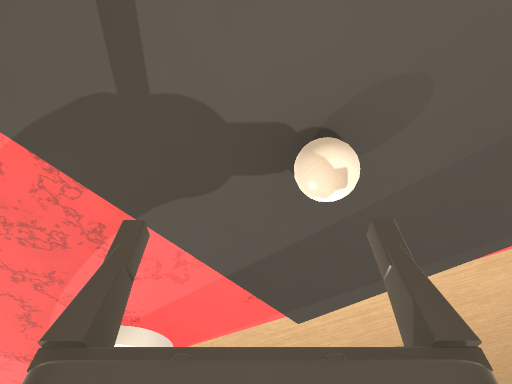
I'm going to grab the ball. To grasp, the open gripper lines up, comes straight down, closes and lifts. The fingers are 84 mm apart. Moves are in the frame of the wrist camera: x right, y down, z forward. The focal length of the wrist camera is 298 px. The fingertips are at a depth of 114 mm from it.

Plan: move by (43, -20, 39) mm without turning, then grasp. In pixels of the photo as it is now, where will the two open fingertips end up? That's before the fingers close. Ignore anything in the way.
(258, 179) and (423, 178)

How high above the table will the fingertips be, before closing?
19 mm

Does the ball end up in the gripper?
Yes.

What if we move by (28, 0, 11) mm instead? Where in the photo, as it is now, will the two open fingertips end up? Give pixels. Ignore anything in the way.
(225, 224) and (426, 223)

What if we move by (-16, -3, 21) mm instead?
(128, 214) and (314, 213)

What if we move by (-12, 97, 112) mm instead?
(185, 337) and (296, 337)
